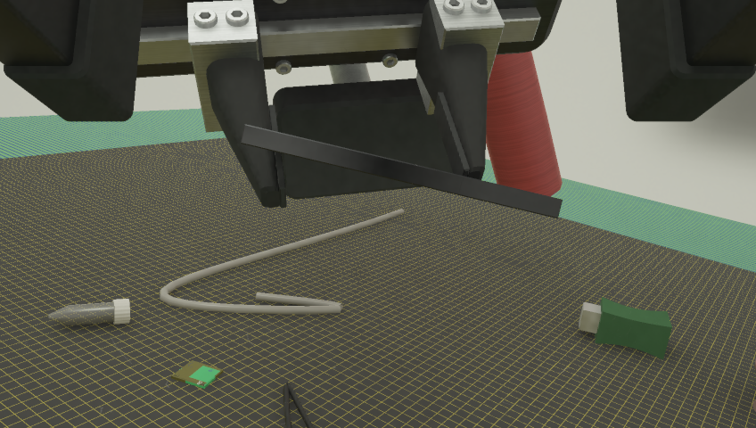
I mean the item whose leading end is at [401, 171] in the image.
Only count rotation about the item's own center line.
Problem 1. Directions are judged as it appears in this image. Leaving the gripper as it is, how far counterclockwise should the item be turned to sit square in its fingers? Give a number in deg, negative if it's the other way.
19
